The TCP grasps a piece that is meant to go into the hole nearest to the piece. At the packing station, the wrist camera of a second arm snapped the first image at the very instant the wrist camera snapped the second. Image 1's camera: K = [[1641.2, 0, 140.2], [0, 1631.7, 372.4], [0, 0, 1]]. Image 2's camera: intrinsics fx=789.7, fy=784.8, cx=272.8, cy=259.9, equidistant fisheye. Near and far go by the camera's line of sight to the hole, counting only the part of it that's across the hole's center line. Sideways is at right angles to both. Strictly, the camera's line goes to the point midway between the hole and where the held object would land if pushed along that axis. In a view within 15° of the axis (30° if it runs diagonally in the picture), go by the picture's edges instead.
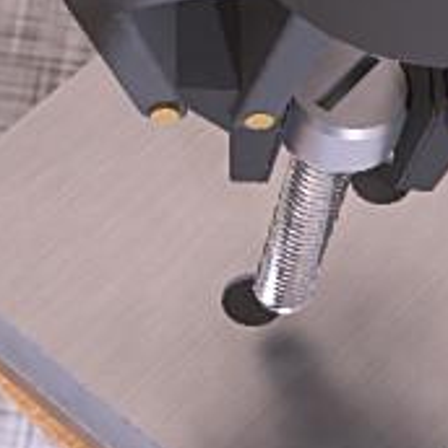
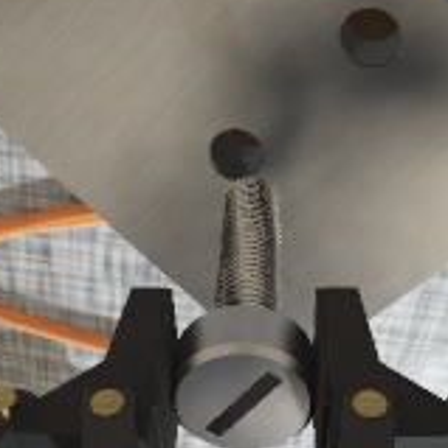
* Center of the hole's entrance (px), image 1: (253, 299)
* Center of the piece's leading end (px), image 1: (281, 289)
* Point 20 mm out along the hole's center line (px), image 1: (253, 246)
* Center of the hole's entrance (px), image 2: (236, 155)
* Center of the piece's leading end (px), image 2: (252, 198)
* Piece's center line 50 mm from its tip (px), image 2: (245, 338)
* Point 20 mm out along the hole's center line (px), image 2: (218, 194)
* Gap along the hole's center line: 11 mm
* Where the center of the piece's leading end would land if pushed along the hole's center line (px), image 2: (260, 176)
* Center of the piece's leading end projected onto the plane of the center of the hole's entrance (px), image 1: (280, 318)

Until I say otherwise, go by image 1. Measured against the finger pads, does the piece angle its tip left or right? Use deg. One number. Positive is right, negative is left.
0

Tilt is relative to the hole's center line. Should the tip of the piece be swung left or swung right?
It should be swung right.

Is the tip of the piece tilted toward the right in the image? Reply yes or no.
no

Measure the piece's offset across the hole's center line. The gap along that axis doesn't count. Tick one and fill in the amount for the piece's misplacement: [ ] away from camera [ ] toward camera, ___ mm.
Toward camera, 5 mm

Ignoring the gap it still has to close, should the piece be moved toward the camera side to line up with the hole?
No

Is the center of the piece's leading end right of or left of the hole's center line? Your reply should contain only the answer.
Right

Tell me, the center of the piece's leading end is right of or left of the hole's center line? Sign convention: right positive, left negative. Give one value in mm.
6
